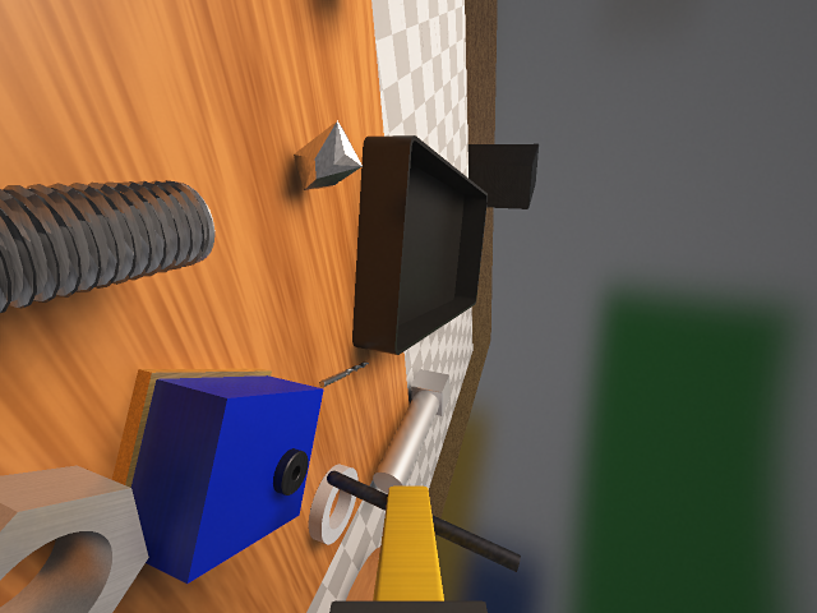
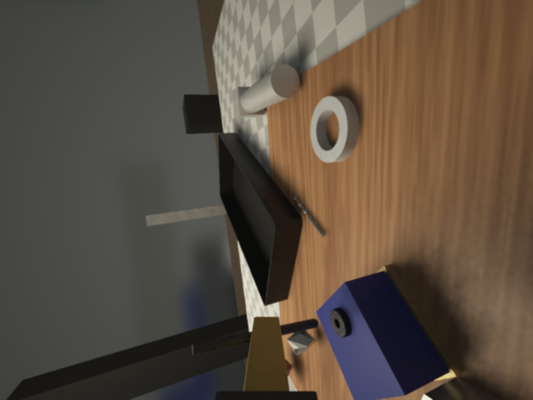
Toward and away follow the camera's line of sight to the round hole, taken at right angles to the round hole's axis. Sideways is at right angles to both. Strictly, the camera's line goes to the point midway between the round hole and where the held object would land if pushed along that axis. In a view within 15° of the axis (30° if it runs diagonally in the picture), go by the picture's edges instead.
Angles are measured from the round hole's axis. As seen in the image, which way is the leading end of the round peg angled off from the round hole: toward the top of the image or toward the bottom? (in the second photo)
bottom
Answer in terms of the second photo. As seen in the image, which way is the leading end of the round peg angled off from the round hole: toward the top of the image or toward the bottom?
bottom
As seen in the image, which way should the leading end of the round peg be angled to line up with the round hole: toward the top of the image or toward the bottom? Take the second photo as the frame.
top
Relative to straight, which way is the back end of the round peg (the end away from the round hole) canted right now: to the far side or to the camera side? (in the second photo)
Camera side
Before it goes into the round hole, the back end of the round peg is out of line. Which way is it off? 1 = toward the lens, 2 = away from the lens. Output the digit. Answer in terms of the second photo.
1
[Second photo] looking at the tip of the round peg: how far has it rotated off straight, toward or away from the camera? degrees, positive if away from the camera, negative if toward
+7.3°
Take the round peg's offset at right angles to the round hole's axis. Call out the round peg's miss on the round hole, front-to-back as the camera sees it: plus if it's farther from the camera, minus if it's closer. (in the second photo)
+1.6 mm
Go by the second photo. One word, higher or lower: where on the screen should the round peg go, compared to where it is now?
lower
